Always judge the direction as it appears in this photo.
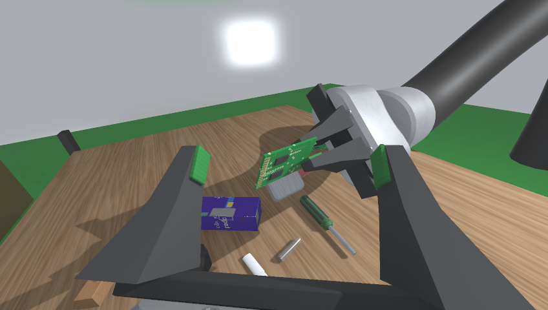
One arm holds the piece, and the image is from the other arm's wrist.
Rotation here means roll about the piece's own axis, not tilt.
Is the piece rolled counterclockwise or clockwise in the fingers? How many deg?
26 deg counterclockwise
